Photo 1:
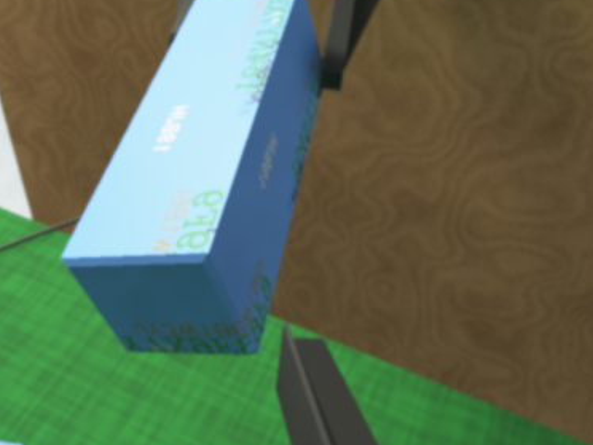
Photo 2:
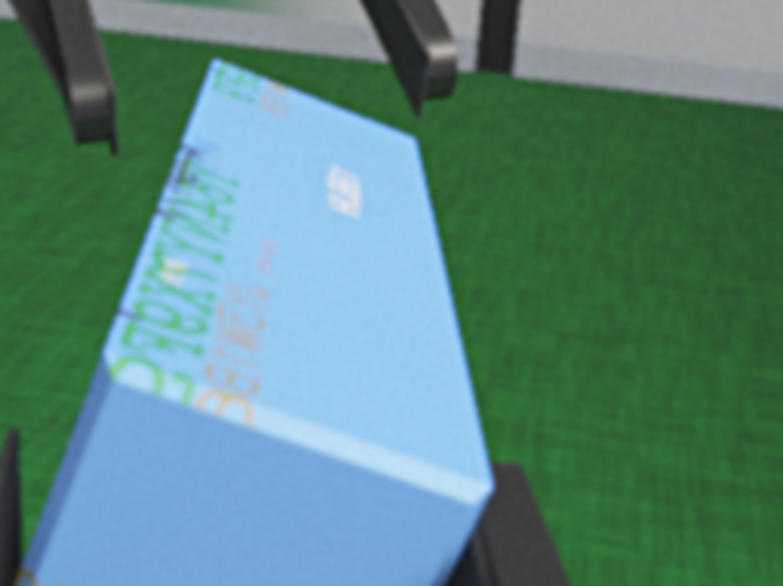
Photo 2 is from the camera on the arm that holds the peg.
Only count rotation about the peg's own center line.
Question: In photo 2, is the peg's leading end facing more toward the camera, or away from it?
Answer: away

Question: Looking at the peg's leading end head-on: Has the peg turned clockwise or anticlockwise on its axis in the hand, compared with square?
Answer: anticlockwise

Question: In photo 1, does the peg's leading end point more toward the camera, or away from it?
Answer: toward

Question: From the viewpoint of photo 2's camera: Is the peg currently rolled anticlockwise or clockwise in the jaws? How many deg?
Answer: clockwise, 19°

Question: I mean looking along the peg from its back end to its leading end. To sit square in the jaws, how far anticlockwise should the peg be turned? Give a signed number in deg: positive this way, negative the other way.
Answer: 19
